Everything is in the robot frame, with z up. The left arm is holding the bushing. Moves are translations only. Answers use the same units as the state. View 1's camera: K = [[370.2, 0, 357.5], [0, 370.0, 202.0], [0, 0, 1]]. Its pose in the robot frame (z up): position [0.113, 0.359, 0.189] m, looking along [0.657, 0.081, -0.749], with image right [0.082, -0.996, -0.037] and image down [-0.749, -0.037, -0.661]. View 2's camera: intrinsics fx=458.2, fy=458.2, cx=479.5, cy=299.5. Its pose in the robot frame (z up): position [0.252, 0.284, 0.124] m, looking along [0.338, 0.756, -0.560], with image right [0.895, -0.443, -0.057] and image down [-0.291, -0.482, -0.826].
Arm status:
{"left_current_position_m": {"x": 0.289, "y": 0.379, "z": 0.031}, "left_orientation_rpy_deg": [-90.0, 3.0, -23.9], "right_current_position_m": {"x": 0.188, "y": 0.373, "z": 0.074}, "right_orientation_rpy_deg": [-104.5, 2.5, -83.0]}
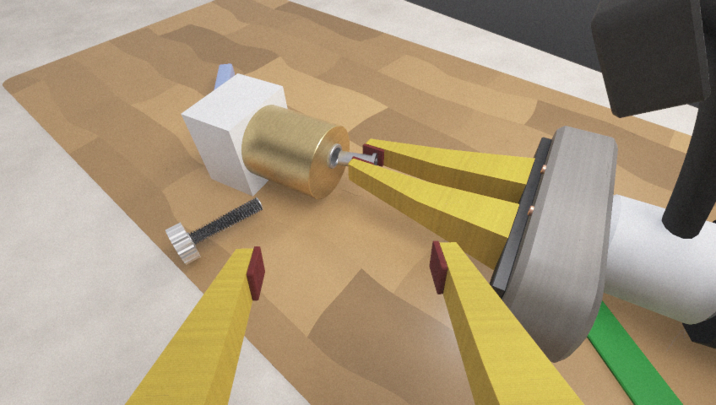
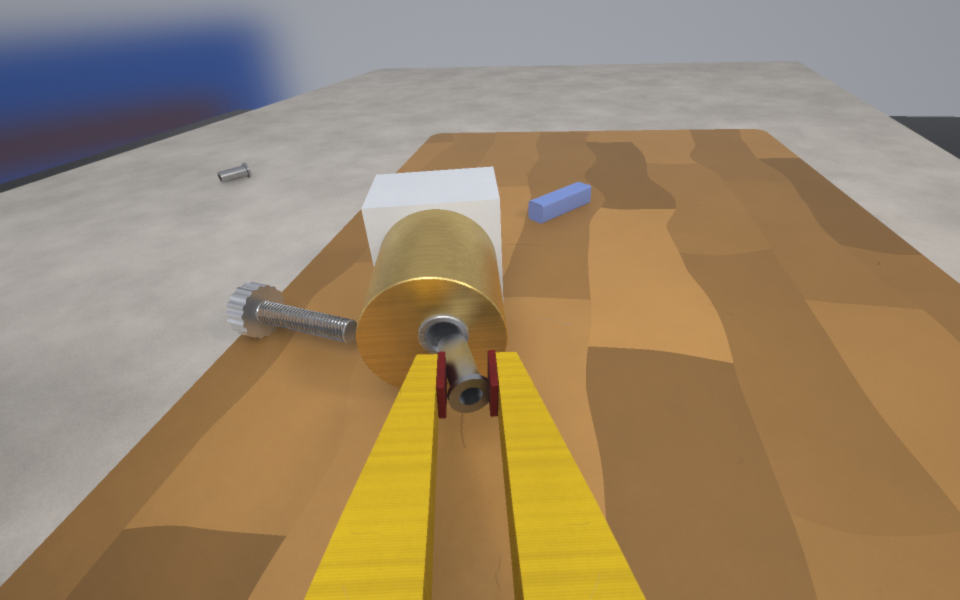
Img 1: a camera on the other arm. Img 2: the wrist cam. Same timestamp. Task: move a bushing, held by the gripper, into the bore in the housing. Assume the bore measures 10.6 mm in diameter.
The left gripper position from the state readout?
{"x": 0.289, "y": 0.379, "z": 0.031}
